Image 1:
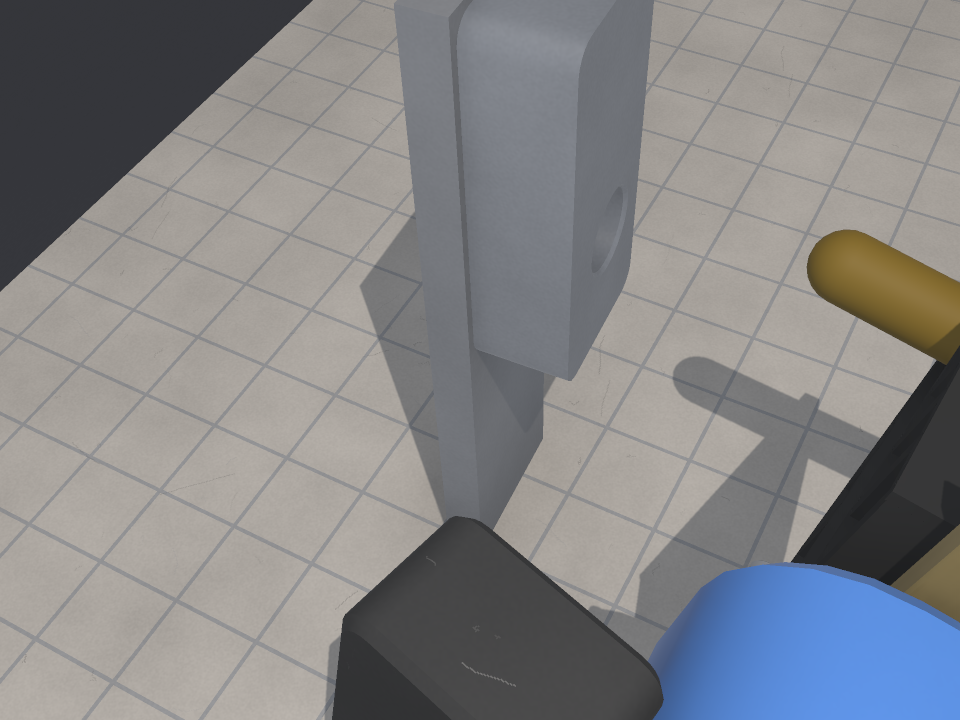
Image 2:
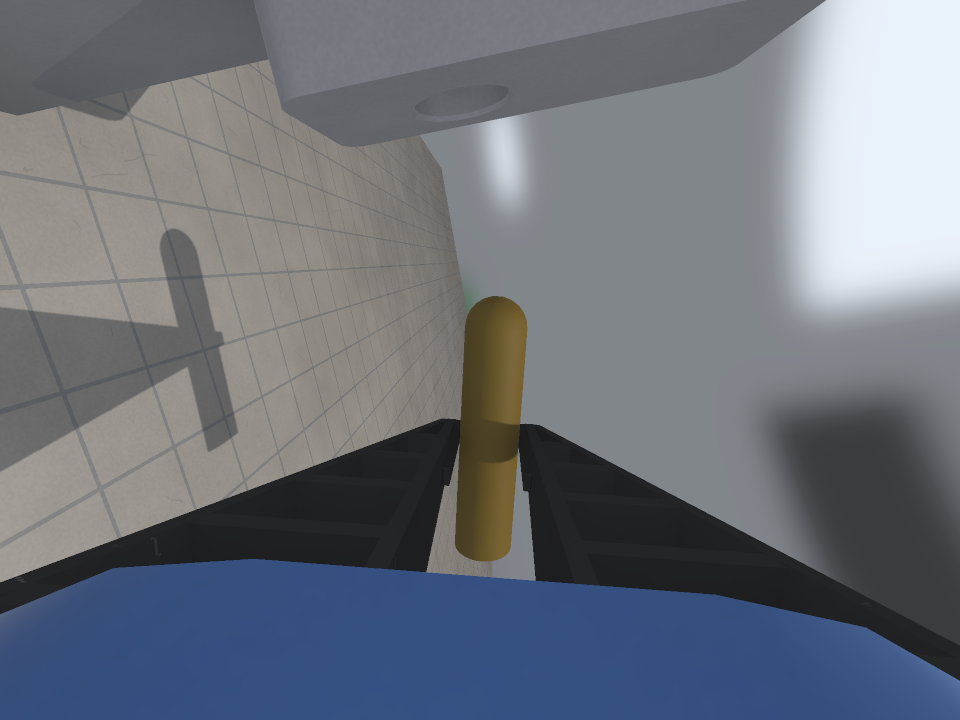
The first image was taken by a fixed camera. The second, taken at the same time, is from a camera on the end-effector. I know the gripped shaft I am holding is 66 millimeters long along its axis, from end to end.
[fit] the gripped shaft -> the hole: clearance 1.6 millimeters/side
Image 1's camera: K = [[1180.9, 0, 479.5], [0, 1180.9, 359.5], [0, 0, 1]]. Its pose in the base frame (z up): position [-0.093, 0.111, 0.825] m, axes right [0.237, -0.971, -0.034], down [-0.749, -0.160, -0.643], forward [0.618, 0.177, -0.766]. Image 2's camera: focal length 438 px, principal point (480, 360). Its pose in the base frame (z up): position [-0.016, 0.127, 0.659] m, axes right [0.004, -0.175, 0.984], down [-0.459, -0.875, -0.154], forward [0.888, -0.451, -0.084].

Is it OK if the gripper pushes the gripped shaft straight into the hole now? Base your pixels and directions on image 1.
Not yet. Tilt the gripped shaft's back end 11.7° up in the image and 6.3° toward the camera, pivoting on its leading end. Shift the gripped shaft 7.8 mm down in the image and 7.1 mm toward the camera. Then slide it straight in.
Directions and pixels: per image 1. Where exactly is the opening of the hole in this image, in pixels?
(610, 231)
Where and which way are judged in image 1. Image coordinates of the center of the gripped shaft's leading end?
(812, 249)
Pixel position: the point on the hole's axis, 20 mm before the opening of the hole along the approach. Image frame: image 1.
(703, 259)
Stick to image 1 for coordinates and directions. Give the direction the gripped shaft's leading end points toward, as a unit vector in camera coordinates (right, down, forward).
[-0.86, -0.49, 0.16]
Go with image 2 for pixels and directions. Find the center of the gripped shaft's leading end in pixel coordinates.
(498, 296)
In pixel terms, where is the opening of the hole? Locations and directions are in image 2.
(462, 105)
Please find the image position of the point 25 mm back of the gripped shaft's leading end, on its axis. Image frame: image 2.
(491, 397)
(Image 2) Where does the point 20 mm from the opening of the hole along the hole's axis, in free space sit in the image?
(480, 212)
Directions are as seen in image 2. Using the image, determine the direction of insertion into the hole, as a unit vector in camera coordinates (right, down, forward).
[-0.17, -0.95, -0.26]
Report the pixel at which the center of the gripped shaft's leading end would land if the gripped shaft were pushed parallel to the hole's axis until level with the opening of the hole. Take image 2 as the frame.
(469, 118)
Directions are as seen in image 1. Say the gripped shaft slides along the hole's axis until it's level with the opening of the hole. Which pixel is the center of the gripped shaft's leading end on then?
(629, 196)
